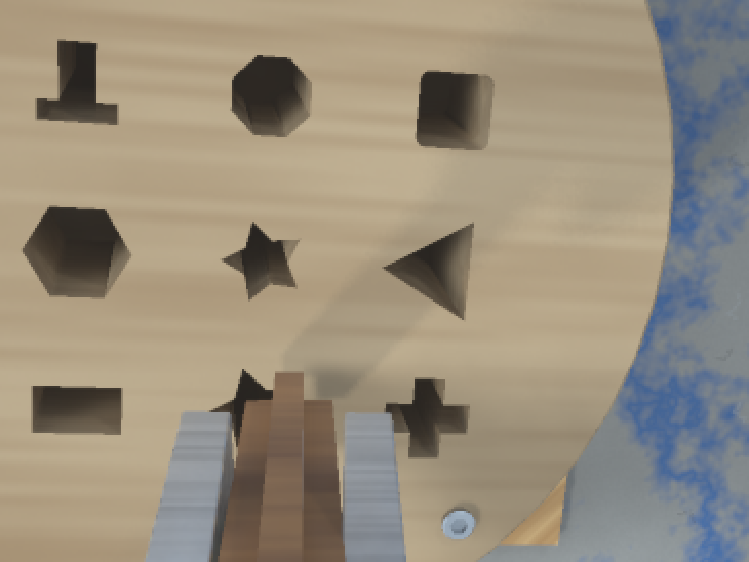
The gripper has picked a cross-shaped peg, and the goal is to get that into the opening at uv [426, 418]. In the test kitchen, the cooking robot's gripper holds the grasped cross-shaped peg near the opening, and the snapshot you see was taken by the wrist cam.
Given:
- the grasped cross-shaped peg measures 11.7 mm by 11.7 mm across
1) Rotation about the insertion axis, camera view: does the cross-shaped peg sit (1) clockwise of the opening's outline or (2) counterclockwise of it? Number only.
2
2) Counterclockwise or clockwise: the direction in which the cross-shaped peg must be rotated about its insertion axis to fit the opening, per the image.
clockwise
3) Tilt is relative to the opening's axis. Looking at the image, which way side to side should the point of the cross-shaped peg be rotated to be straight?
Left
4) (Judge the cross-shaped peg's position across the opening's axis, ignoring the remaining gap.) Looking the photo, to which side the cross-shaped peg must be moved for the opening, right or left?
Right
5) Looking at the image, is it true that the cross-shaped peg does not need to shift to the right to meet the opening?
No
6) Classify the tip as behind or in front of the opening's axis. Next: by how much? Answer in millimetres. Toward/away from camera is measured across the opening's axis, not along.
in front, 9.8 mm
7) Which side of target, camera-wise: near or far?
Near.
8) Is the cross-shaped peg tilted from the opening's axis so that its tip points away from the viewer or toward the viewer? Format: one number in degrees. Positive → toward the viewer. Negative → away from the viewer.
-8
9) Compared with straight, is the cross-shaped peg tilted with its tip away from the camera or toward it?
It's tilted with its tip away from the camera.
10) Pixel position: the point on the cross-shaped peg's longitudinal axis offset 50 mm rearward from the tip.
(284, 528)
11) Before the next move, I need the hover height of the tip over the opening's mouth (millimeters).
6.0 mm
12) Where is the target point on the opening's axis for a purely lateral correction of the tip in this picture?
(433, 434)
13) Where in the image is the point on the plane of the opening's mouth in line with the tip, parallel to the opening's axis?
(286, 397)
